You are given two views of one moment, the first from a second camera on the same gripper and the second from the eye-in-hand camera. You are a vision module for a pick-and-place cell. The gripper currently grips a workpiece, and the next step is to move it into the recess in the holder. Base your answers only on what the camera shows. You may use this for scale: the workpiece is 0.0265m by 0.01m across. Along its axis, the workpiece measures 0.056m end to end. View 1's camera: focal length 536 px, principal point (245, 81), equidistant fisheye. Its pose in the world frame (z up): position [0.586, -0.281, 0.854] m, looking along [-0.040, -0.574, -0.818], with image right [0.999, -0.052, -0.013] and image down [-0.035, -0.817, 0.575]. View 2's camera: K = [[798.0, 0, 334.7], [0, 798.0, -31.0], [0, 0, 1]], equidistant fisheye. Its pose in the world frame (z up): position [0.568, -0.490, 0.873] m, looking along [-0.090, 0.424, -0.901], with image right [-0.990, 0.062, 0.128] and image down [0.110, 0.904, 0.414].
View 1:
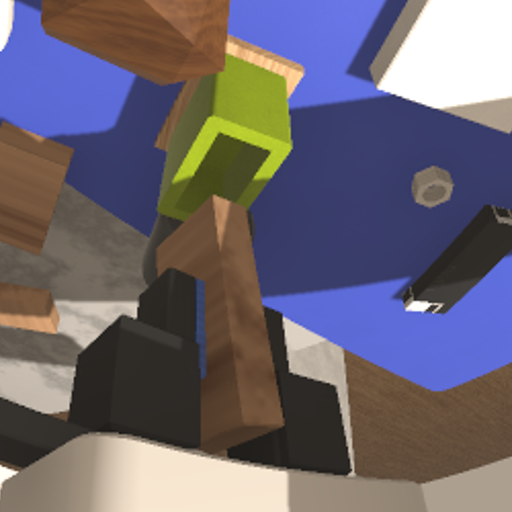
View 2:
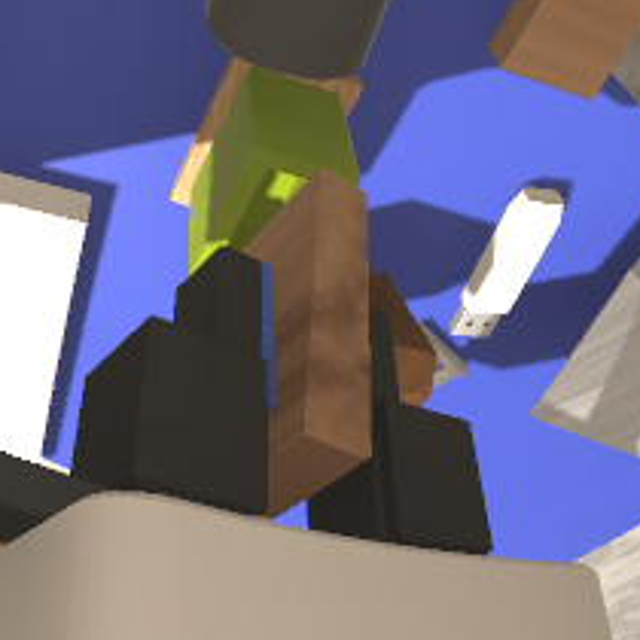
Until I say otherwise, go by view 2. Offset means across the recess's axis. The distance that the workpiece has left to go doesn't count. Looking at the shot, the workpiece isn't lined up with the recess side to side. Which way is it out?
Right
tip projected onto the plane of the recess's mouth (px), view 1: (201, 205)
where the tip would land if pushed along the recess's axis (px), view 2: (296, 196)
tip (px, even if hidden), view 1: (198, 227)
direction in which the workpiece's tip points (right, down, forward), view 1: [-0.13, -0.62, 0.77]
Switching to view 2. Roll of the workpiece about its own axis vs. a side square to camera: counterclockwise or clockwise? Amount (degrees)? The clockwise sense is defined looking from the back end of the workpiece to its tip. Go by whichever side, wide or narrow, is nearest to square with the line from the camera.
31.4° clockwise
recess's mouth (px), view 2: (270, 233)
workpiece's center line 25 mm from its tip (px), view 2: (291, 321)
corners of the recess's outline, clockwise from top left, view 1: (218, 131), (271, 151), (221, 223), (173, 207)
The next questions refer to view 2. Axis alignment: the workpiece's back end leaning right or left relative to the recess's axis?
left
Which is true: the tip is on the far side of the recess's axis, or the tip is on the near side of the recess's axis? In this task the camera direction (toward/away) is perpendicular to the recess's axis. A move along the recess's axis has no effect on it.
near side
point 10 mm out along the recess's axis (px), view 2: (274, 269)
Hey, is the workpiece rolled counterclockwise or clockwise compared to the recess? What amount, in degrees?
11.8° clockwise
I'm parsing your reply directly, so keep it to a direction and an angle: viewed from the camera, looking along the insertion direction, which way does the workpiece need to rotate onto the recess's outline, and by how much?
counterclockwise 11.8°
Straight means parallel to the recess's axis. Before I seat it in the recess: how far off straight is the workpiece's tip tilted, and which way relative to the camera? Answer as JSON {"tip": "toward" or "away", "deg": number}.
{"tip": "away", "deg": 4.0}
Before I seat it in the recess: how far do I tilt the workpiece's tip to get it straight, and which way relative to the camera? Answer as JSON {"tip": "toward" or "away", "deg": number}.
{"tip": "toward", "deg": 4.0}
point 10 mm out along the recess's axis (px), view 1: (218, 210)
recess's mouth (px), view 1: (220, 181)
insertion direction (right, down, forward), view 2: [-0.13, -0.41, 0.90]
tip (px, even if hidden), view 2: (300, 224)
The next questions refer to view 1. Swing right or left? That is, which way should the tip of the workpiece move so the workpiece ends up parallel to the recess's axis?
right
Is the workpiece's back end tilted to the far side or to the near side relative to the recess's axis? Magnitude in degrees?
2.8° to the far side
